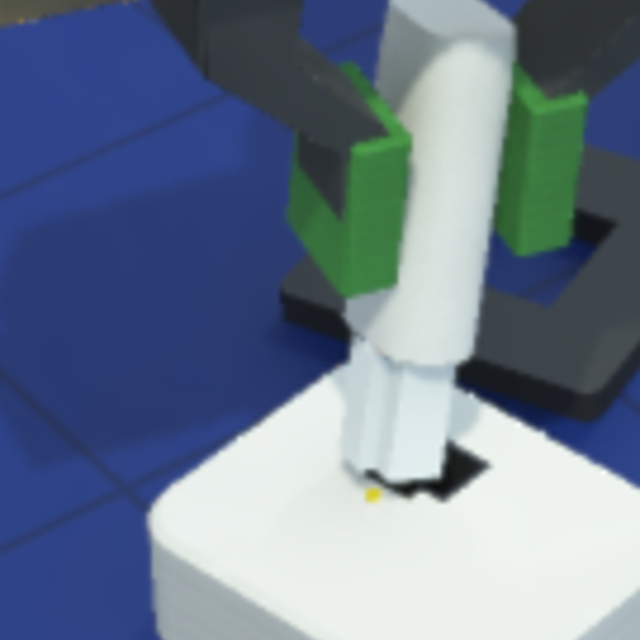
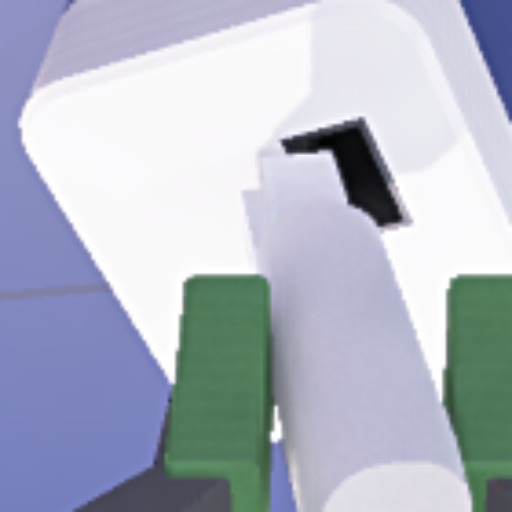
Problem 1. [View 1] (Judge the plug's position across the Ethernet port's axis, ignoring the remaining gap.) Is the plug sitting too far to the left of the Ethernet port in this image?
Yes

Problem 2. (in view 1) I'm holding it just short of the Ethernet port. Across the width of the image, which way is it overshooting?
To the left.

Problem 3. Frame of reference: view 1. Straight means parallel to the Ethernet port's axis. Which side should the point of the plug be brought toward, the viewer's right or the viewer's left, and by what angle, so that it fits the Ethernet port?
The viewer's right, 8°

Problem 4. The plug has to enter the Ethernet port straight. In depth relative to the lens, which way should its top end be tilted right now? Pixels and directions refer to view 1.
Toward the lens

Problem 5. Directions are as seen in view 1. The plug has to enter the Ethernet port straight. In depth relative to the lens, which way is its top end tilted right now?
Away from the lens

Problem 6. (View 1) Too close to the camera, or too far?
Too close.

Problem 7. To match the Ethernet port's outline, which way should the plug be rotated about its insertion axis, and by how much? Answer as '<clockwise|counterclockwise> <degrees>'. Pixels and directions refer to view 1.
counterclockwise 22
